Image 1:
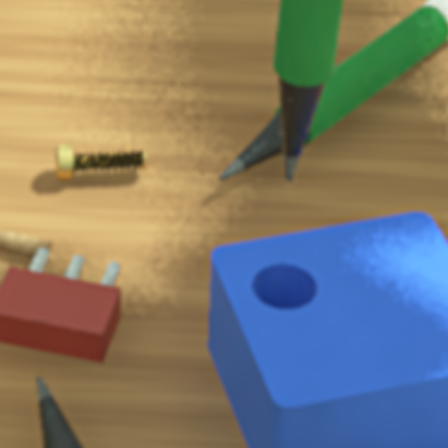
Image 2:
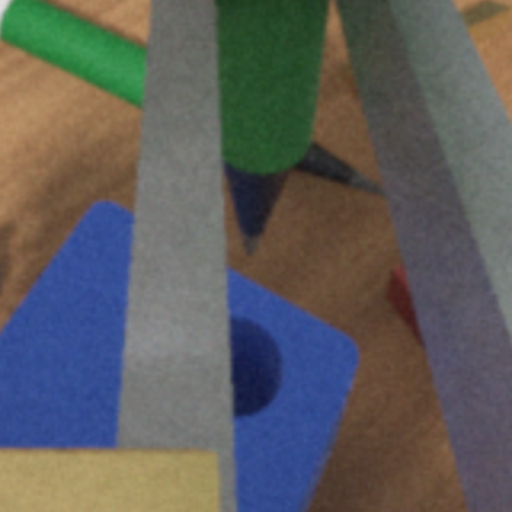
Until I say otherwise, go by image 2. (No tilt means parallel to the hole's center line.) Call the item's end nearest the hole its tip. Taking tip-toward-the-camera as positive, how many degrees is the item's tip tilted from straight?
-2 degrees
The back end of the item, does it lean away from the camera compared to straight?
No
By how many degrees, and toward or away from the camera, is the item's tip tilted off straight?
2 degrees, away from the camera.
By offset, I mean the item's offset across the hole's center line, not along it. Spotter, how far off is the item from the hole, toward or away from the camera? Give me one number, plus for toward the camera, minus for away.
-1.5 mm
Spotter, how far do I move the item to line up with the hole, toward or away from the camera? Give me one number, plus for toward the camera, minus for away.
+1.5 mm
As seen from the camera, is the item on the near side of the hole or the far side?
far
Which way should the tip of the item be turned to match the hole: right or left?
Left
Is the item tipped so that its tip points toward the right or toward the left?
Its tip points toward the right.
